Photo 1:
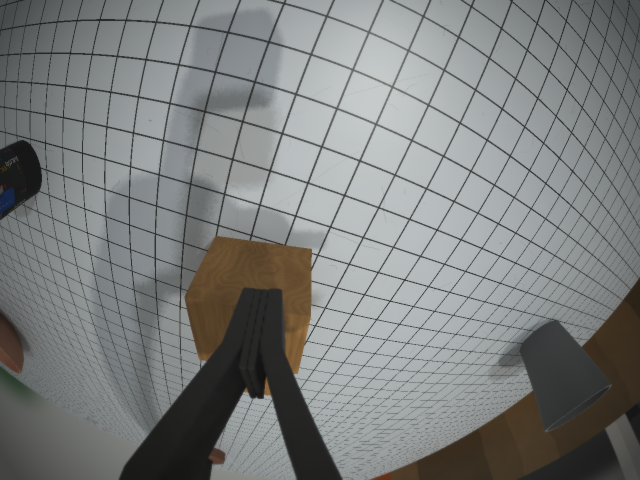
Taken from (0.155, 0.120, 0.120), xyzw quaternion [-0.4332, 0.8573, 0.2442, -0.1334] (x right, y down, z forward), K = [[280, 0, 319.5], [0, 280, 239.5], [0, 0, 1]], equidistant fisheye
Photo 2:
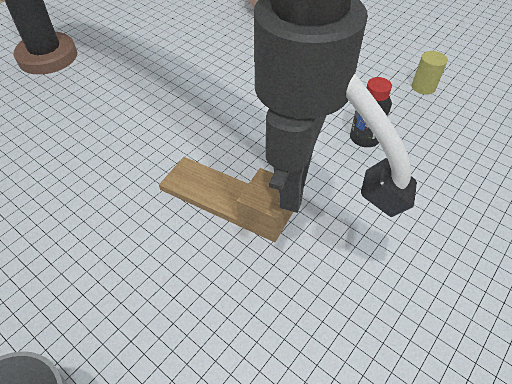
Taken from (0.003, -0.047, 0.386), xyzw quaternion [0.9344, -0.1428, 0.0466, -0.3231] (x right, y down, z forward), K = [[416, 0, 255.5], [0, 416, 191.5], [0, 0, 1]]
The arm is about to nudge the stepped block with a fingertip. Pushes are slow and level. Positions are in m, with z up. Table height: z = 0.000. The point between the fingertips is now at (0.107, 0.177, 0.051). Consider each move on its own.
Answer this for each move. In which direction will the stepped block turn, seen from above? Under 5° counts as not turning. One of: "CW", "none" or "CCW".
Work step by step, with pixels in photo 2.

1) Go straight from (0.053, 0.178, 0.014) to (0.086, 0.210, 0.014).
Center of mass: (247, 199)
Path: (238, 238) to (260, 206)
Looking along the push, its line passes 0.016 m right of the center of mass.
Pushing on the right turns it counterclockwise.
Answer: CCW

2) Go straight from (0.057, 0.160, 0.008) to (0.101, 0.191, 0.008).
Center of mass: (247, 199)
Path: (247, 255) to (278, 220)
Looking along the push, its line passes 0.041 m right of the center of mass.
Pushing on the right turns it counterclockwise.
Answer: CCW

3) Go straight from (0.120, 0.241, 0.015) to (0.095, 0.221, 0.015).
Center of mass: (247, 199)
Path: (279, 178) to (264, 197)
Looking along the push, its line passes 0.014 m left of the center of mass.
Pushing on the left turns it clockwise.
Answer: CW

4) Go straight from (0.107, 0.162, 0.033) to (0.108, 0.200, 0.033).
Center of mass: (247, 199)
Path: (294, 227) to (282, 198)
Looking along the push, its line passes 0.033 m right of the center of mass.
Pushing on the right turns it counterclockwise.
Answer: CCW

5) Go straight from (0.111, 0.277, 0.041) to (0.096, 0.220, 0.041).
Center of mass: (247, 199)
Path: (263, 143) to (266, 182)
Looking along the push, its line passes 0.021 m left of the center of mass.
Pushing on the left turns it clockwise.
Answer: CW

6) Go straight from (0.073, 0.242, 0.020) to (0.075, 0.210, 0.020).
Center of mass: (247, 199)
Path: (240, 184) to (250, 206)
Looking along the push, its line passes 0.001 m right of the center of mass.
That leaves almost no lever to turn it.
Answer: none

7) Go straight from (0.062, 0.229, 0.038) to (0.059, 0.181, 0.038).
Center of mass: (247, 199)
Path: (233, 185) to (242, 222)
Looking along the push, its line passes 0.013 m right of the center of mass.
Pushing on the right turns it counterclockwise.
Answer: CCW

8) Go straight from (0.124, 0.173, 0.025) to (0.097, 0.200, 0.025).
Center of mass: (247, 199)
Path: (305, 219) to (272, 205)
Looking along the push, its line passes 0.001 m right of the center of mass.
That leaves almost no lever to turn it.
Answer: none
